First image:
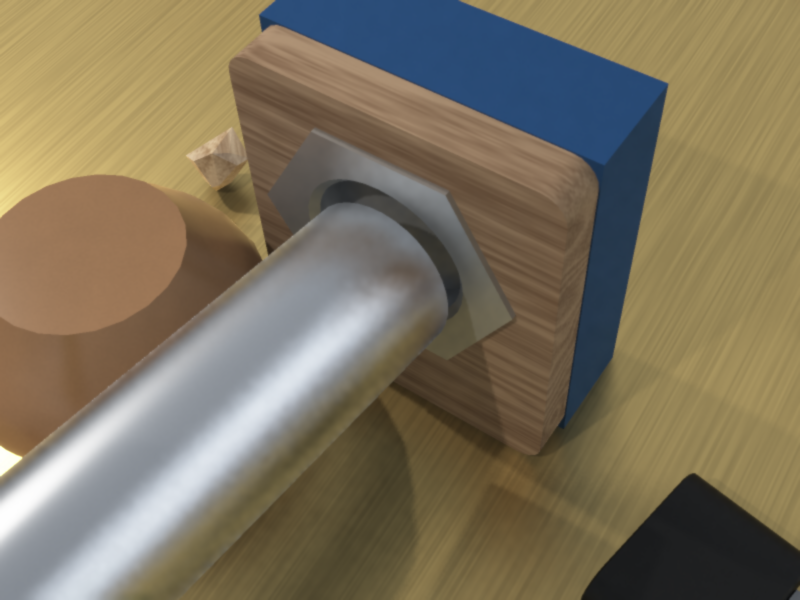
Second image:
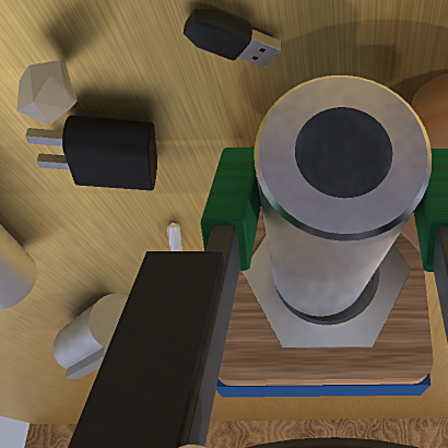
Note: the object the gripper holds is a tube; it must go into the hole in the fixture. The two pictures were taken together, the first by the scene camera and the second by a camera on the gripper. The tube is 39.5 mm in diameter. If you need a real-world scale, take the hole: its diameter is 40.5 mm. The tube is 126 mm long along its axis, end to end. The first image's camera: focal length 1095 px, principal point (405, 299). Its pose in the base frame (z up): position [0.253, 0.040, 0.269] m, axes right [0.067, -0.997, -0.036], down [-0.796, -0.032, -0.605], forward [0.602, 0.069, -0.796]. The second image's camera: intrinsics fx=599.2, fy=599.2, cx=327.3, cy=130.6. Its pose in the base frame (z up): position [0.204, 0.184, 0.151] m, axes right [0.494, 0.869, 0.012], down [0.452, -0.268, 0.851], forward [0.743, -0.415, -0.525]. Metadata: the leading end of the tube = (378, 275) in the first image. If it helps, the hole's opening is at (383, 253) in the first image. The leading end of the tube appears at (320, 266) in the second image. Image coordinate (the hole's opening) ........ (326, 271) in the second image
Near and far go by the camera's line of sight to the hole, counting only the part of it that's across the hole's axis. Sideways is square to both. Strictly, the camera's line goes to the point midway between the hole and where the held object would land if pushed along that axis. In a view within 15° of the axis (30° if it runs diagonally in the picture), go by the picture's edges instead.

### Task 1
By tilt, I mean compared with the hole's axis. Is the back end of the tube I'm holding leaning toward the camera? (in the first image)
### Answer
Yes.
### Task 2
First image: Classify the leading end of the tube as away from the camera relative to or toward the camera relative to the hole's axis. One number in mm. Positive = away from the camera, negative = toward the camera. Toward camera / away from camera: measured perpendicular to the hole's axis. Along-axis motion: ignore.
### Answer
-1.3
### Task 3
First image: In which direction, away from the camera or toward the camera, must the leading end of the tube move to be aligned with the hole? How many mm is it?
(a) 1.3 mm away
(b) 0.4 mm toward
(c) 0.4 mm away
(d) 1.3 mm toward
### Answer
a
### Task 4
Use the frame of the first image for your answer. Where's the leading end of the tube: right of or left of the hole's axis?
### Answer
Right
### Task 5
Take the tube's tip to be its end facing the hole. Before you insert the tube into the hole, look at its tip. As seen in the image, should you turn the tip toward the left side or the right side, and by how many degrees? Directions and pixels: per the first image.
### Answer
The left side, 5 degrees
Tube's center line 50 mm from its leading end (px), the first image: (232, 409)
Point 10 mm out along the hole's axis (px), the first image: (358, 281)
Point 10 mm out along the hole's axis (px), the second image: (327, 263)
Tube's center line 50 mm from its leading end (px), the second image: (326, 236)
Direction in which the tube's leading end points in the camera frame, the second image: [-0.05, 0.41, 0.91]
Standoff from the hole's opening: 5.9 mm
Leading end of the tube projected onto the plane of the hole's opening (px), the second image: (320, 271)
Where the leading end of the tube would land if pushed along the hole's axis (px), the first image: (393, 258)
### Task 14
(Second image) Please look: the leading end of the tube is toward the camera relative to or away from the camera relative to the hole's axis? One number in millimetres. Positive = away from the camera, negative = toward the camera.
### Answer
-0.2
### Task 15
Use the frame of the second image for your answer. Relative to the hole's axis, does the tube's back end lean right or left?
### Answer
Right
